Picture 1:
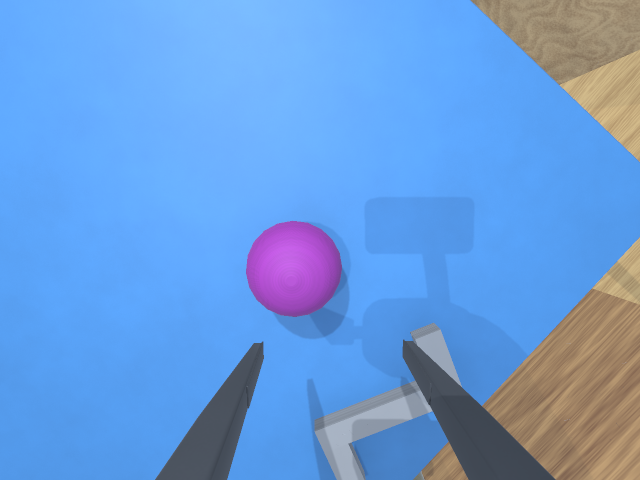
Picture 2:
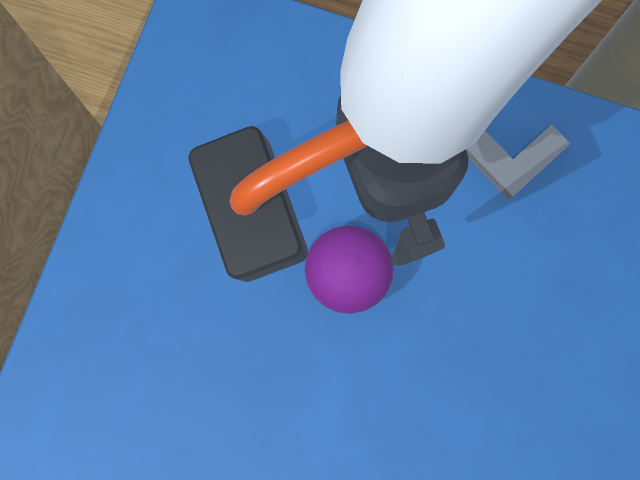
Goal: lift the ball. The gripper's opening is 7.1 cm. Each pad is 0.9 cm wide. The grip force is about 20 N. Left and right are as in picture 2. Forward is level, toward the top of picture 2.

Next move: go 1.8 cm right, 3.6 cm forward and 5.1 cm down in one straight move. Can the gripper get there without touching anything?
Yes.
